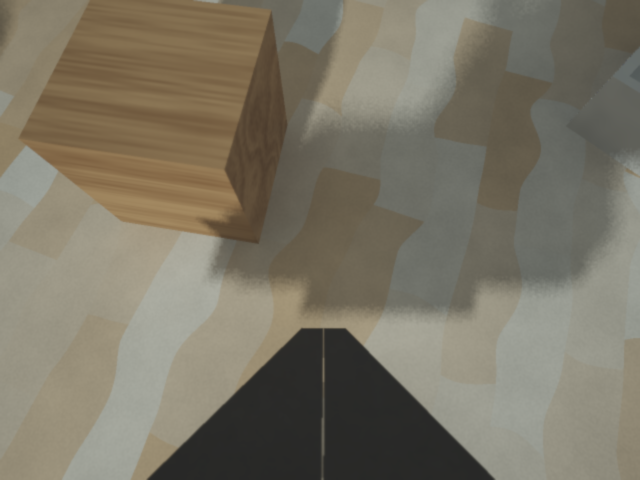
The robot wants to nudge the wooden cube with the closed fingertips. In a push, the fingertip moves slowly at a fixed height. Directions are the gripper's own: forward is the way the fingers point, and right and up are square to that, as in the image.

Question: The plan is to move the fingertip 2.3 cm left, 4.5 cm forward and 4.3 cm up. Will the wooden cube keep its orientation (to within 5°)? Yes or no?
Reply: No

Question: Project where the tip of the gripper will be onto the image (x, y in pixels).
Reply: [260, 158]

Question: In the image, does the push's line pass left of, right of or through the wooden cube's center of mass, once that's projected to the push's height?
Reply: Right of it

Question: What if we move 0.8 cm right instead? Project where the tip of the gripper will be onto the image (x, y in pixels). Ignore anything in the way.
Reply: [349, 338]

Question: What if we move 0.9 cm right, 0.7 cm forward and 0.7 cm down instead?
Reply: [350, 341]

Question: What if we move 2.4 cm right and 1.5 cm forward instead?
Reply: [394, 308]
